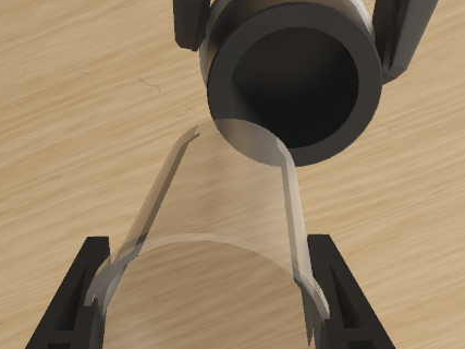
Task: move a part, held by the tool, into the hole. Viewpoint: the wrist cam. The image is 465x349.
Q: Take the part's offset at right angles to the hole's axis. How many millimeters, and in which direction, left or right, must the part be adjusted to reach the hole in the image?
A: 13.9 mm, right

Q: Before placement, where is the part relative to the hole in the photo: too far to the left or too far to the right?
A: It's too far to the left.

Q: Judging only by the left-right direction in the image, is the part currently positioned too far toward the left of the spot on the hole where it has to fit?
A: Yes

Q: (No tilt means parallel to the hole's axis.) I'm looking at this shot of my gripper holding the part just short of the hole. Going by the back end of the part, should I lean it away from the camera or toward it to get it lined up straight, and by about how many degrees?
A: Toward the camera, 1.6°

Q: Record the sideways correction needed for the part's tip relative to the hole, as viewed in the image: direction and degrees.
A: Left, 6.5°

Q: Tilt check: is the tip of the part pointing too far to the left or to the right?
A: right

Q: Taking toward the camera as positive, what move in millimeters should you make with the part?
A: 2.1 mm
